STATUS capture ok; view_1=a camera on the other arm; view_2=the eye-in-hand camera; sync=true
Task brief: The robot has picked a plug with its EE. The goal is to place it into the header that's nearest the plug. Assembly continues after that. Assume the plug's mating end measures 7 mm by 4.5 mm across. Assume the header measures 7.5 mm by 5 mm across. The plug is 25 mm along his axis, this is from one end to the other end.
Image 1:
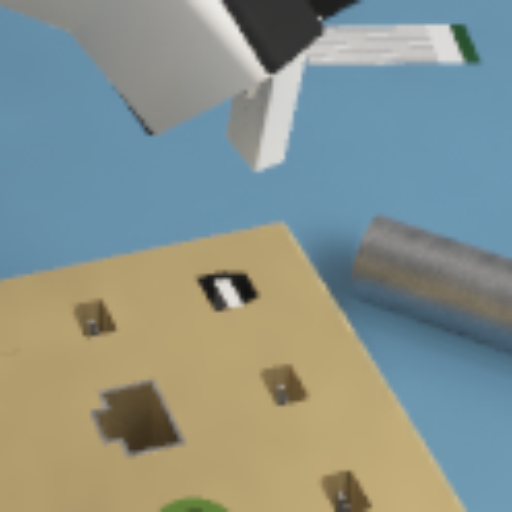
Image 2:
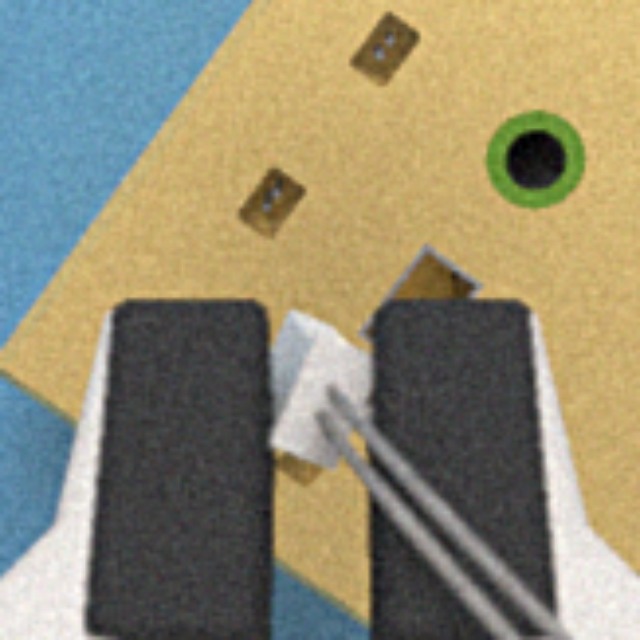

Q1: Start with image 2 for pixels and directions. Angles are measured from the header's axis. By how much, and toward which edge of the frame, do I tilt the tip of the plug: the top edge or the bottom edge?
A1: 10° toward the top edge
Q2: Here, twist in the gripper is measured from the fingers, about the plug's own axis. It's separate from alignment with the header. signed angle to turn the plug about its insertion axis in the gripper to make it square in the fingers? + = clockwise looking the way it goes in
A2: -24°
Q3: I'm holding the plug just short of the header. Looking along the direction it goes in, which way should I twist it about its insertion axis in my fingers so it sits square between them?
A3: Counterclockwise
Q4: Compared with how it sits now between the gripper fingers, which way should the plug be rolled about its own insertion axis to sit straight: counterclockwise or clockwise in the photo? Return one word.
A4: counterclockwise
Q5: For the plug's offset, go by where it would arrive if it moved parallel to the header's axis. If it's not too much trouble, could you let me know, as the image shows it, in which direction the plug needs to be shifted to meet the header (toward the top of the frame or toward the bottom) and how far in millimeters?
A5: Toward the top of the frame, 4.8 mm
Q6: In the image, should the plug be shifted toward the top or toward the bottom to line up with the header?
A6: Toward the top
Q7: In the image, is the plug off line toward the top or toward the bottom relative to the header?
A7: Toward the bottom
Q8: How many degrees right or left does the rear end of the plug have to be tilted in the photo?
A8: 6° left.
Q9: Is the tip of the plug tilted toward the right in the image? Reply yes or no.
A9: no
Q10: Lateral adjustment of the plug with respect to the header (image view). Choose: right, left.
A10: Left
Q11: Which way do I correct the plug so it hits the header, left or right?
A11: left
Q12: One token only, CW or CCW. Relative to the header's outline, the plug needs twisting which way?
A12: CW
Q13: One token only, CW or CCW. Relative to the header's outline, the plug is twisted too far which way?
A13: CCW
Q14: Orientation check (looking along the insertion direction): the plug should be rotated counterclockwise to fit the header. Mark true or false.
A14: False
